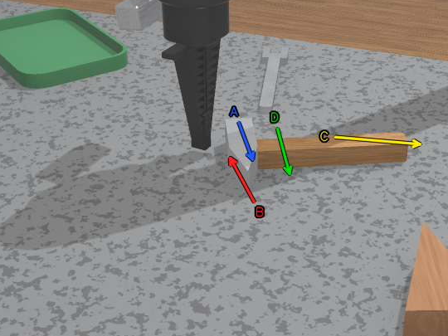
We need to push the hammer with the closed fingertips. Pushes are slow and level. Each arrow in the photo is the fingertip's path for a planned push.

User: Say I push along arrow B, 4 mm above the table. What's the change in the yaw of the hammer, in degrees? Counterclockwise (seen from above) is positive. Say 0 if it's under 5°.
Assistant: -43
